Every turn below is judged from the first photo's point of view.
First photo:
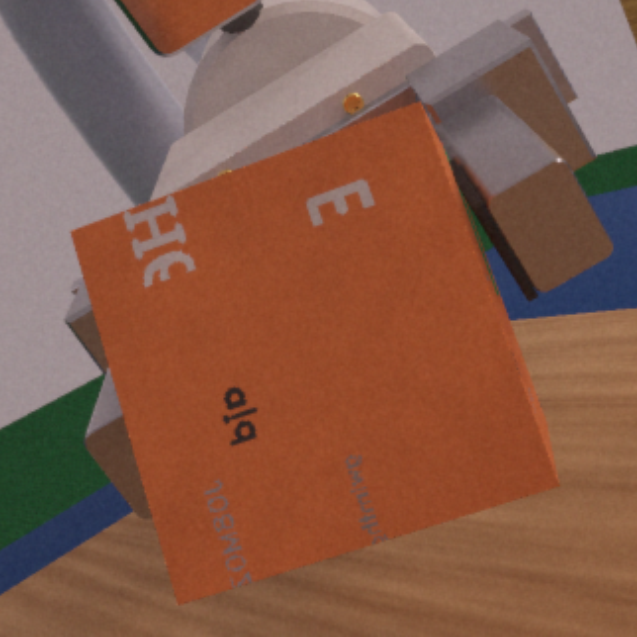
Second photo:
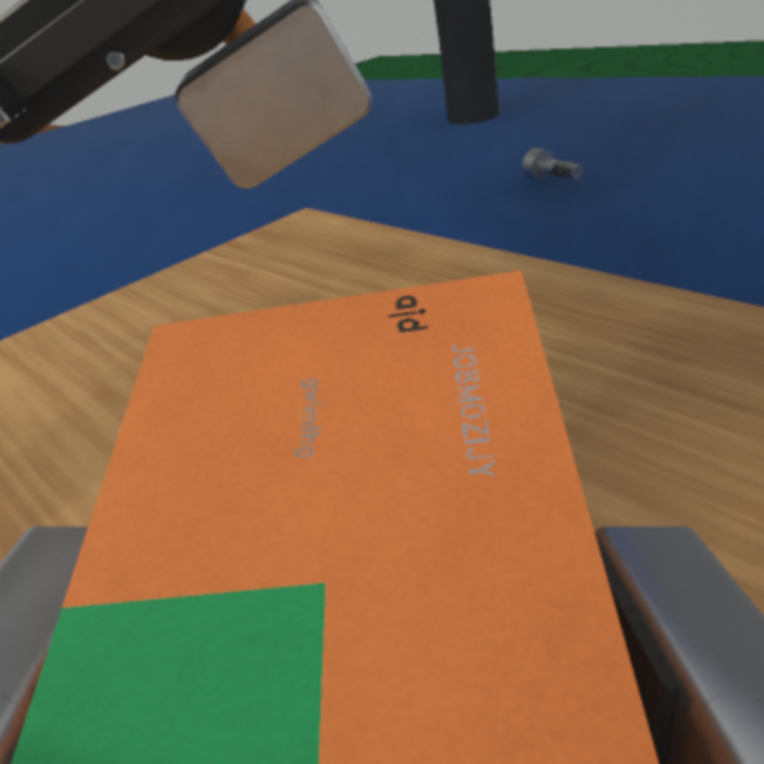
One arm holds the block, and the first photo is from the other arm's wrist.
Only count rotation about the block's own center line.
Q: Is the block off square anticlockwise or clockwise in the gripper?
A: Clockwise
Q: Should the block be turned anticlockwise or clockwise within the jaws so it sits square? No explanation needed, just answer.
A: Anticlockwise
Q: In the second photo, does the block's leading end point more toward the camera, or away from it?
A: Away
